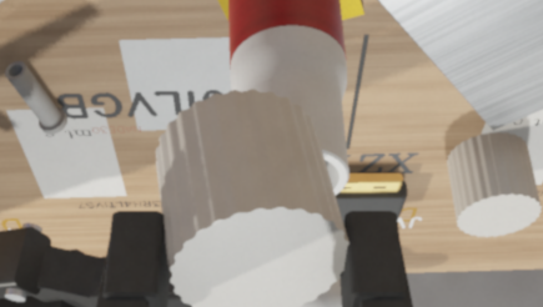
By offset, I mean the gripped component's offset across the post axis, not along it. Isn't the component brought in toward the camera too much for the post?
Yes
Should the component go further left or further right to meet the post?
right
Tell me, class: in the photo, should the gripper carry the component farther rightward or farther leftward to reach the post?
It should carry it farther rightward.
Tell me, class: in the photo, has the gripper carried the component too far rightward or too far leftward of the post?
It has carried it too far leftward.
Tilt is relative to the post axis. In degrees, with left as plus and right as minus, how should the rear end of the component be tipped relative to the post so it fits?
+8°
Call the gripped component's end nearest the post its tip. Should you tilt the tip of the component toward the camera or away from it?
toward
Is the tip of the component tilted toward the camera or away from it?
away
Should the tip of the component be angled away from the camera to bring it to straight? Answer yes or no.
no
